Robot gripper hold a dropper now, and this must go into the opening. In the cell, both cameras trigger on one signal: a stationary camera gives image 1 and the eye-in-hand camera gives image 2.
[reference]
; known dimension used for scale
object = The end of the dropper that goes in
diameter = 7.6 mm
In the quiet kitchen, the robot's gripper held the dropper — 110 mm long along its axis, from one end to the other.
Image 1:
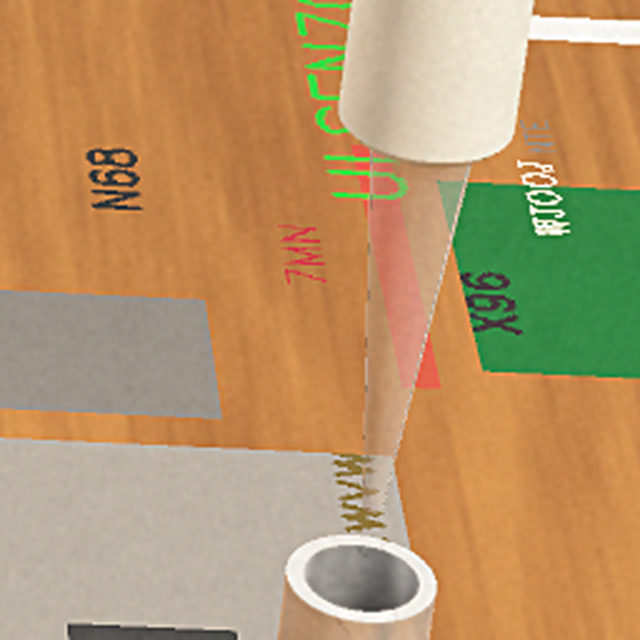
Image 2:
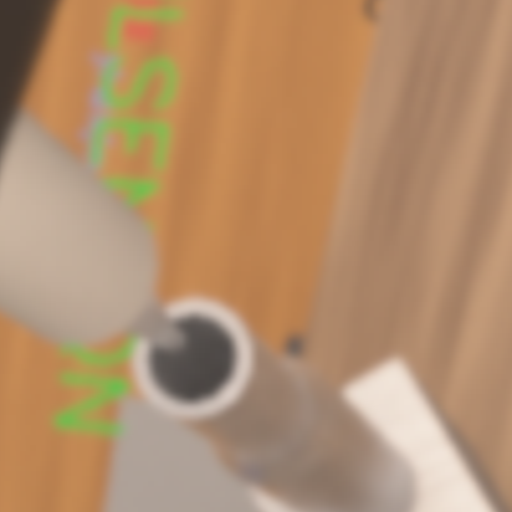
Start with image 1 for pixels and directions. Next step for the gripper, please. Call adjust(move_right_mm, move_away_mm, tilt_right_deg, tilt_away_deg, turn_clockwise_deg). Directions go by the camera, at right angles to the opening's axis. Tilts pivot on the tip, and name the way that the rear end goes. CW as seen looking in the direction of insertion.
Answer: adjust(-0.1, 0.4, 0, 0, 0)
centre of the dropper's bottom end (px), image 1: (372, 507)
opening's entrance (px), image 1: (361, 578)
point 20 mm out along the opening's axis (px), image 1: (392, 353)
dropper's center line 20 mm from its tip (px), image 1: (404, 278)
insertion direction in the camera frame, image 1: [-0.06, 0.88, 0.48]
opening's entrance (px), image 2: (192, 358)
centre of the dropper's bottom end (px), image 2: (176, 341)
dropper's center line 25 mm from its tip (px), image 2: (107, 288)
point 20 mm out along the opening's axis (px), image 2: (141, 319)
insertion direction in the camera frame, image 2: [0.36, 0.17, 0.92]
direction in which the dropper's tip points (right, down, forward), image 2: [0.36, 0.16, 0.92]
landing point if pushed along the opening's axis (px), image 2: (192, 354)
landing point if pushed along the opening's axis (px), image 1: (362, 581)
